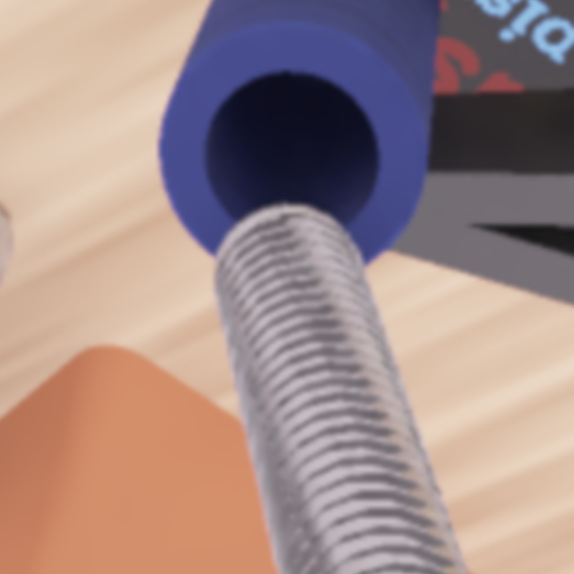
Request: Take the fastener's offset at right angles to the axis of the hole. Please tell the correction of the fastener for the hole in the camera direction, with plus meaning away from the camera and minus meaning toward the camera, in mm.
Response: -6 mm
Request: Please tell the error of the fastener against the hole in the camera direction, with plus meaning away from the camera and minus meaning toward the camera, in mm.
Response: +6 mm
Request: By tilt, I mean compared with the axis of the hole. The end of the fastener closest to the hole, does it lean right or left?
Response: It leans left.
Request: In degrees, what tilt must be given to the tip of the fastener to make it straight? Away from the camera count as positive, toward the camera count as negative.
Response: +3°
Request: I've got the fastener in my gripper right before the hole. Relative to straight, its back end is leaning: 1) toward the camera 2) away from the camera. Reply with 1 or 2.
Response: 2
